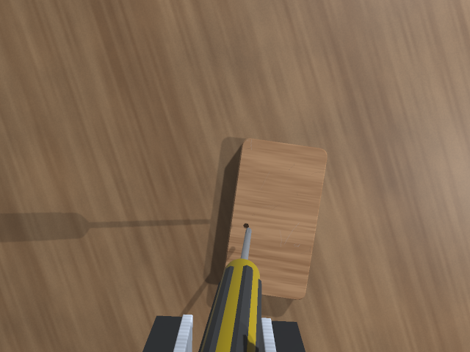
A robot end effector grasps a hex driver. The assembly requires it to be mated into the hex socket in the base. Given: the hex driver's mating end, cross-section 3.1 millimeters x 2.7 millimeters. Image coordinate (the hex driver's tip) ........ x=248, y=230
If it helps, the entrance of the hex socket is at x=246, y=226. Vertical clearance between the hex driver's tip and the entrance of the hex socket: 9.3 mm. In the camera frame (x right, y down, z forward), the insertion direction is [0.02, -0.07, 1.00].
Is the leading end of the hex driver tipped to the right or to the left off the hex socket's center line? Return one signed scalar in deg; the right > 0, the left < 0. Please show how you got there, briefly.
Leading end at x=248, y=230
50 mm back along its center line: x=243, y=265
If it were straight, that would be at x=251, y=258
The difference has a component of 8.4 px to the left
At about 2.54 px/mm, that's 8.4 / 2.54 = 3.3 mm
Its rear end leans asin(3.3 / 50) = 4° that way, so its leading end points to the right
Answer: 4

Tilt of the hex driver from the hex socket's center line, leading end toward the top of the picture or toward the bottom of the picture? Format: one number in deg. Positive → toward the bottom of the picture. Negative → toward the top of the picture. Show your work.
Leading end at x=248, y=230
50 mm back along its center line: x=243, y=265
If it were straight, that would be at x=251, y=258
The difference has a component of 7.8 px toward the bottom of the picture
At about 2.49 px/mm, that's 7.8 / 2.49 = 3.1 mm
Its rear end leans asin(3.1 / 50) = 4° that way, so its leading end points toward the top of the picture
Answer: -4

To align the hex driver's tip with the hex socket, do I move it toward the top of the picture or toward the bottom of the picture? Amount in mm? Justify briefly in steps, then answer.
Leading end at x=248, y=230, hex socket at x=246, y=226
Gap along the axis ≈ 9.3 mm
Pushed straight in, it lands at x=248, y=226
Its miss has a component of 0.5 px toward the bottom of the picture
Scale that way ≈ 1.76 px/mm
Offset = 0.5 / 1.76 = 0.3 mm
Answer: 0.3 mm up

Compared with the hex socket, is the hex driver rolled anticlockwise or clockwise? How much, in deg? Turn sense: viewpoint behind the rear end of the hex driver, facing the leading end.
Unclear from this view: somewhere between 1 degree clockwise and 41 degrees anticlockwise. A closer look or another angle would help.
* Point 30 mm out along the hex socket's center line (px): x=246, y=239
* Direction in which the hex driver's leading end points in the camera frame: [0.08, -0.13, 0.99]
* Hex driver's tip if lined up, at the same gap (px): x=246, y=229
